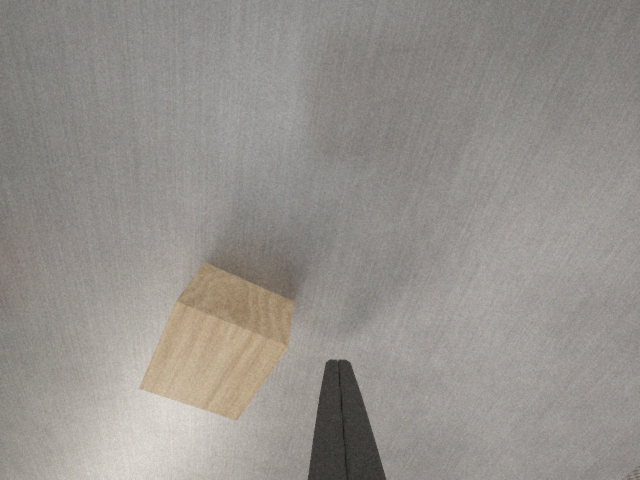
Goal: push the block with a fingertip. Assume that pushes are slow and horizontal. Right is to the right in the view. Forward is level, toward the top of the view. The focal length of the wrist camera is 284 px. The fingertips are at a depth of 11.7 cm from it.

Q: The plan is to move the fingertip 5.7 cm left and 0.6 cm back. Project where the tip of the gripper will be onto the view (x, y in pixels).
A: [202, 373]

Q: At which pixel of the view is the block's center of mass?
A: [220, 342]

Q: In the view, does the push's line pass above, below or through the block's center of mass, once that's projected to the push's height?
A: Below it

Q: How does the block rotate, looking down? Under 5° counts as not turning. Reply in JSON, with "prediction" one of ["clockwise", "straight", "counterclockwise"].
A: {"prediction": "clockwise"}
